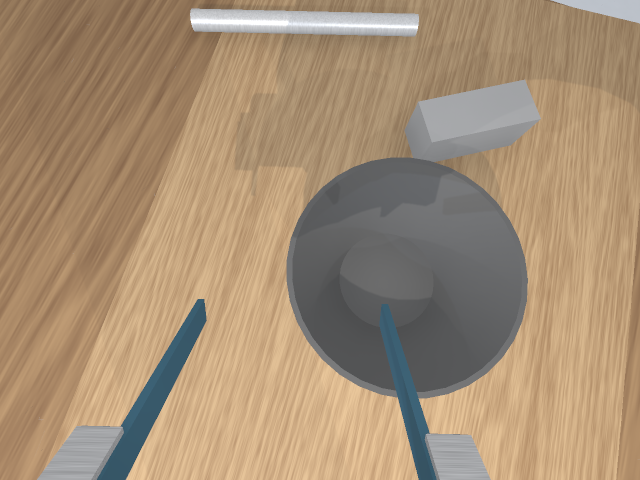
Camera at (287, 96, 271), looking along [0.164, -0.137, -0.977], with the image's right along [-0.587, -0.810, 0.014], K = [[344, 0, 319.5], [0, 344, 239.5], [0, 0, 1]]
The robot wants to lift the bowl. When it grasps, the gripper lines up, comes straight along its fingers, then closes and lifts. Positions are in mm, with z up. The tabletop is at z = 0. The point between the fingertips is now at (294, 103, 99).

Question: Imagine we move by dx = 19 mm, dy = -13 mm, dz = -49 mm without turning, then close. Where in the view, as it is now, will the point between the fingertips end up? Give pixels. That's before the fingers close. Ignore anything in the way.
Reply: (297, 275)

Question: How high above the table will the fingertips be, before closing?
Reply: 51 mm

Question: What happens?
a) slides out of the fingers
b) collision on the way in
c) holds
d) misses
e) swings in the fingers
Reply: e

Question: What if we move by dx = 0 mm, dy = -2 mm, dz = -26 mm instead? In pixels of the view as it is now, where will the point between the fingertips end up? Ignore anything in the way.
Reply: (299, 309)

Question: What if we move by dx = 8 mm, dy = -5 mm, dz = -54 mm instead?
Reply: (297, 298)

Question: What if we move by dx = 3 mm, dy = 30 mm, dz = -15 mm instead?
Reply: (245, 341)

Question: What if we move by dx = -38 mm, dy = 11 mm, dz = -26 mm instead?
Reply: (319, 382)

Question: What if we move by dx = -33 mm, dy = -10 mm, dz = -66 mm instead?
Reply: (340, 344)

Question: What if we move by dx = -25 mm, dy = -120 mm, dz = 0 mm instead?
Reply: (508, 214)
